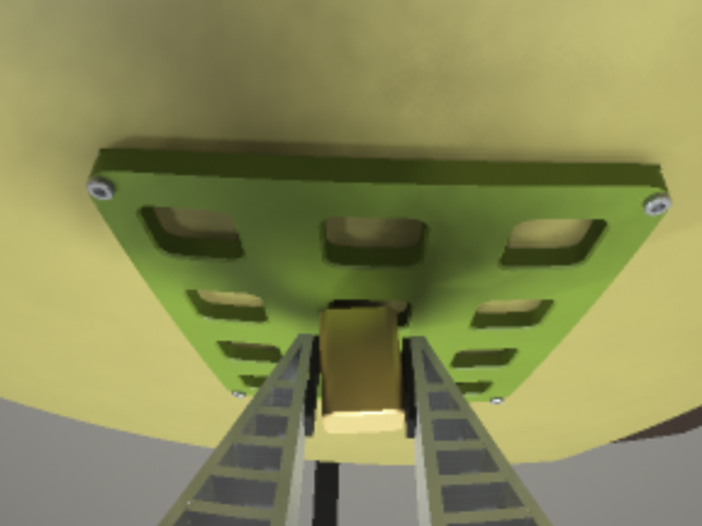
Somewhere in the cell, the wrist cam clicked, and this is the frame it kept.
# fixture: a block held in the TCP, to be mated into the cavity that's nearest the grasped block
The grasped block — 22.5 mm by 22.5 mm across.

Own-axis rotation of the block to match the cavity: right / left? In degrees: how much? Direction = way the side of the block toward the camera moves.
0°
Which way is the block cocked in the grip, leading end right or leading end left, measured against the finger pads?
left
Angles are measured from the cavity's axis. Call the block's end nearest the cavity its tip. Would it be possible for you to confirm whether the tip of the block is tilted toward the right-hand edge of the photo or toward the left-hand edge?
It is tilted toward the left-hand edge.
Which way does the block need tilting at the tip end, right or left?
Right
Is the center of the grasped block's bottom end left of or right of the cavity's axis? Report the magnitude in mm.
left, 3.6 mm
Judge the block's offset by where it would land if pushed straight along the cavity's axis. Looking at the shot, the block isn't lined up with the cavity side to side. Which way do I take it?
Right
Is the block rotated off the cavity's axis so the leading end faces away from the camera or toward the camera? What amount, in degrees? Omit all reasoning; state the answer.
away, 3°
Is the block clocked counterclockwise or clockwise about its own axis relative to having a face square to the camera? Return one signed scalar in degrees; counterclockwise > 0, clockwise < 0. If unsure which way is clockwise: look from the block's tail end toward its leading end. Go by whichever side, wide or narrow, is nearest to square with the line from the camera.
-1
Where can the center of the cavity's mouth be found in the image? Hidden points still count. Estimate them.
(369, 316)
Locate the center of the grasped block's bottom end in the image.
(357, 322)
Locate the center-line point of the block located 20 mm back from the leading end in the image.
(361, 384)
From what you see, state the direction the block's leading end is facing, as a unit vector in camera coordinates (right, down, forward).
[-0.07, -0.70, 0.71]
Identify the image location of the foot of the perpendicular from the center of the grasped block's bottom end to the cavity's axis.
(369, 321)
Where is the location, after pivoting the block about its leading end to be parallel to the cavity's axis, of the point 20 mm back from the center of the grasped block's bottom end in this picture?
(355, 385)
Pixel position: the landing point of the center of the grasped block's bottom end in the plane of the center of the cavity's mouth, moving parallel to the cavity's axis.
(357, 318)
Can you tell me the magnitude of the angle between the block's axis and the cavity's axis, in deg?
6°
